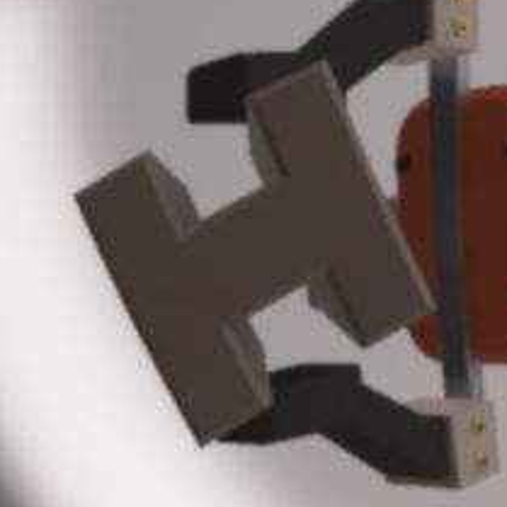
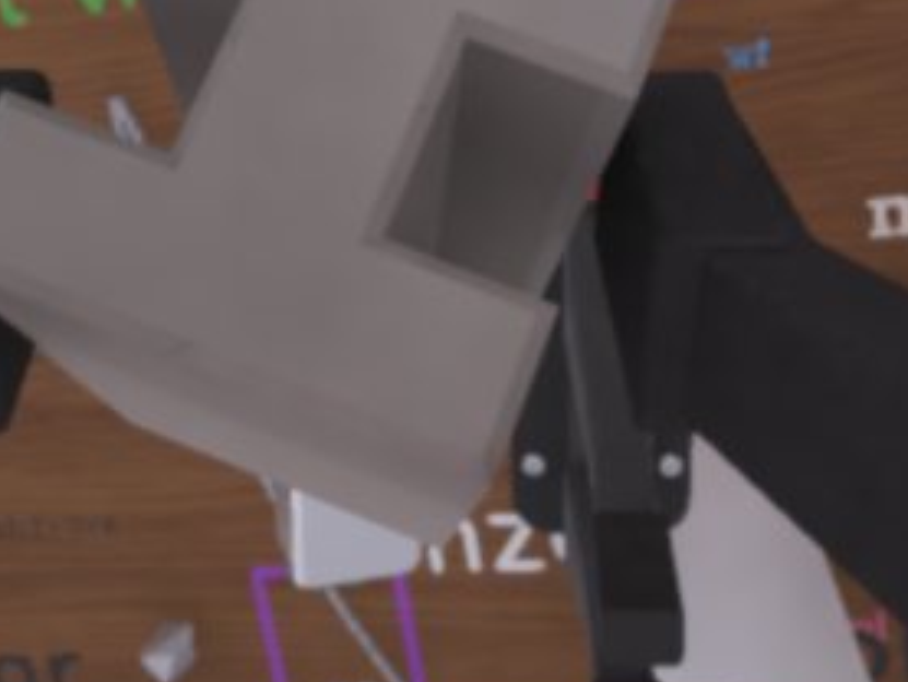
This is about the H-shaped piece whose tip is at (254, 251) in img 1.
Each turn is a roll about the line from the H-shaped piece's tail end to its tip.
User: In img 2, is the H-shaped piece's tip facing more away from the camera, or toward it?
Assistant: away
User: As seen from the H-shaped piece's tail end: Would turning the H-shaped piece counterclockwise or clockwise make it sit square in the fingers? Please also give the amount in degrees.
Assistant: counterclockwise, 22°
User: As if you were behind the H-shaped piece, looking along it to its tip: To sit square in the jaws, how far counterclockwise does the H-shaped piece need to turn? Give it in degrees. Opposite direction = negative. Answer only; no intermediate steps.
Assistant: 22
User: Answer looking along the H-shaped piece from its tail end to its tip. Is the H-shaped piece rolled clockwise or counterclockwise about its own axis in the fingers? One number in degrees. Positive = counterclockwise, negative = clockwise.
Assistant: -22
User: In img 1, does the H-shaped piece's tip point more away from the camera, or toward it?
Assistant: toward
